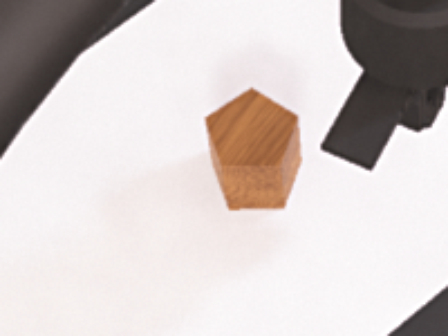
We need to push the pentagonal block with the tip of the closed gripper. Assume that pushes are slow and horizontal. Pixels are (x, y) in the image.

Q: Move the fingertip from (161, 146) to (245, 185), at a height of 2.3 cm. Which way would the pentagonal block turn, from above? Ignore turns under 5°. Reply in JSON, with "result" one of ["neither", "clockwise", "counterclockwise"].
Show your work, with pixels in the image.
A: In the image, it goes mostly right.
The center of mass is at (254, 153).
The push's line passes below the center of mass.
Pushing right, below the center of mass, turns it counterclockwise.
Answer: {"result": "counterclockwise"}
